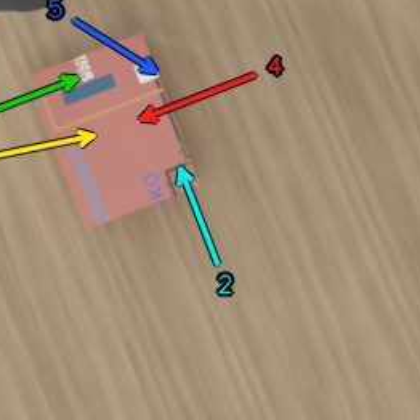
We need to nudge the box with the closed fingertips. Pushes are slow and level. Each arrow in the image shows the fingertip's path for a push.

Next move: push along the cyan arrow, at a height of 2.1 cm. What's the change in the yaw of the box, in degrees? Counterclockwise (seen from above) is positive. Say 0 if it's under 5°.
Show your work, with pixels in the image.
The push goes from (217, 263) to (180, 169).
In the image, it goes mostly up.
The center of mass is at (115, 129).
The push's line passes right of the center of mass.
Pushing up, right of the center of mass, turns it counterclockwise.
Answer: 9
